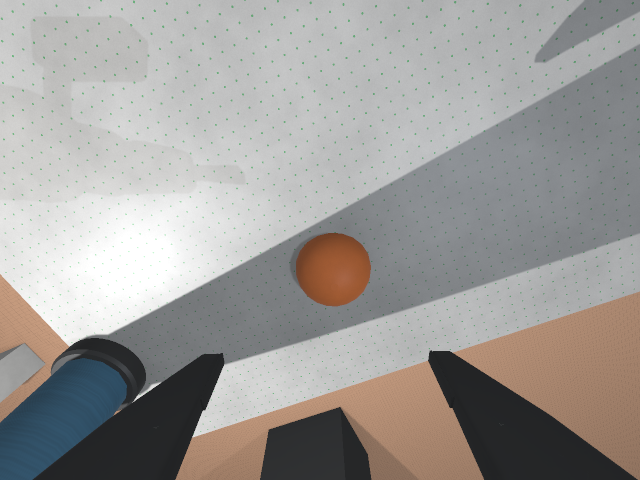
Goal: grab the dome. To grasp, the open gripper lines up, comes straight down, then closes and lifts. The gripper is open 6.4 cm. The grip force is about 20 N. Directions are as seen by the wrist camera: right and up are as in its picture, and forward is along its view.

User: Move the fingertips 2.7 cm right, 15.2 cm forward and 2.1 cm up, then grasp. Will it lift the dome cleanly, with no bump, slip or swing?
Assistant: No

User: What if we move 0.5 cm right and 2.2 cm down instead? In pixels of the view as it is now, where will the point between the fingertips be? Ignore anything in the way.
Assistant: (340, 426)

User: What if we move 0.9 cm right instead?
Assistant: (356, 356)

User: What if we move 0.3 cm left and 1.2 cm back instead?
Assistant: (317, 373)

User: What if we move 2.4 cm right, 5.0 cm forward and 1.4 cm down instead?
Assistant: (373, 344)
